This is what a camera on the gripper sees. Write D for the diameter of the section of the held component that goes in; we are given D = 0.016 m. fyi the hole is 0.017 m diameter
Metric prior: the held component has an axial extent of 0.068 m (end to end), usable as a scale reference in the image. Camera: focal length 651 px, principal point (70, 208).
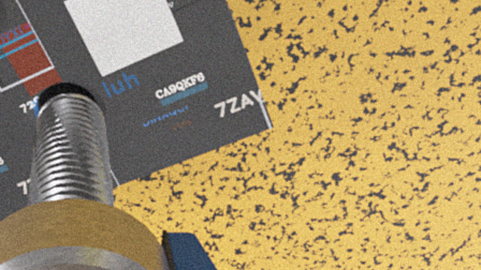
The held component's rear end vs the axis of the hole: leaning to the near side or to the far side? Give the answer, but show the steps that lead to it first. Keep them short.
Leading end at (70, 124)
50 mm back along its center line: (70, 259)
If it were straight, that would be at (46, 267)
The difference has a component of 11.6 px to the near side
At about 4.66 px/mm, that's 11.6 / 4.66 = 2.5 mm
Its rear end leans asin(2.5 / 50) = 3° that way, so its leading end points to the far side
=> near side
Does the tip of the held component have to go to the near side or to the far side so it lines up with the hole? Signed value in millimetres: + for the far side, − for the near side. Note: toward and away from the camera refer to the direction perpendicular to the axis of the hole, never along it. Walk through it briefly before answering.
Leading end at (70, 124), hole at (66, 115)
Gap along the axis ≈ 20.1 mm
Pushed straight in, it lands at (77, 86)
Its miss has a component of 30.7 px to the near side
Scale that way ≈ 3.54 px/mm
Offset = 30.7 / 3.54 = 8.7 mm
=> 8.7
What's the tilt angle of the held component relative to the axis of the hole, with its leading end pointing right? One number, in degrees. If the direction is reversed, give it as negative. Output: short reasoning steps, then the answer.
Leading end at (70, 124)
50 mm back along its center line: (70, 259)
If it were straight, that would be at (46, 267)
The difference has a component of 21.9 px right
At about 6.12 px/mm, that's 21.9 / 6.12 = 3.6 mm
Its rear end leans asin(3.6 / 50) = 4° that way, so its leading end points left
=> -4
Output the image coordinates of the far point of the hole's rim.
(61, 143)
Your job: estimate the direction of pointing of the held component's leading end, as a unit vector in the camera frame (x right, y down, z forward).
[0.00, -0.55, 0.84]
